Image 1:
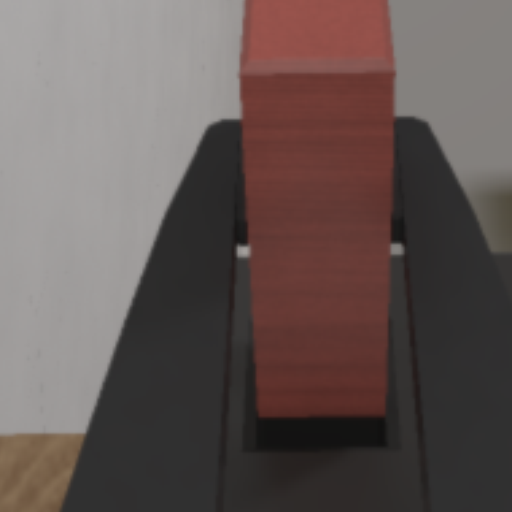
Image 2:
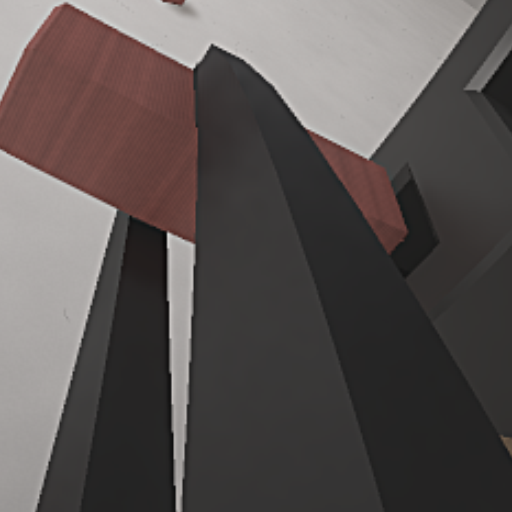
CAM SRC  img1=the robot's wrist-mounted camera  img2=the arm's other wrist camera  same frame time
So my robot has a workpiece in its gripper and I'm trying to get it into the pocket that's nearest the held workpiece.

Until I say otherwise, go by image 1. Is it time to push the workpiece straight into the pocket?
Yes. It's lined up and straight, so push it straight in.
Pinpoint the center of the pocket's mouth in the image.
(320, 379)
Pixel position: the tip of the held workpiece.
(321, 365)
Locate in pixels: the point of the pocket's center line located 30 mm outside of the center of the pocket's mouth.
(318, 206)
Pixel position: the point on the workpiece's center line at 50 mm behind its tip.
(316, 45)
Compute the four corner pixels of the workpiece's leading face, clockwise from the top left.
(270, 321), (370, 319), (376, 412), (267, 414)
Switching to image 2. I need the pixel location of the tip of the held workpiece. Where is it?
(369, 236)
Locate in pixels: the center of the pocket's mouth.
(382, 243)
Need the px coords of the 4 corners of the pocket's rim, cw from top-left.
(403, 174), (430, 242), (357, 315), (342, 243)
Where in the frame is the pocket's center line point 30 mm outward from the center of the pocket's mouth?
(203, 161)
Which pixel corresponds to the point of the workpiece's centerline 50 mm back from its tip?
(47, 80)
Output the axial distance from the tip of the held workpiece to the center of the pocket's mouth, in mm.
2.5 mm
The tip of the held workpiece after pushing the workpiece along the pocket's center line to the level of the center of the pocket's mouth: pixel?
(382, 242)
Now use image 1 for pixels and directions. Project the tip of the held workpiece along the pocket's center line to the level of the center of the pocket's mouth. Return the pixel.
(321, 378)
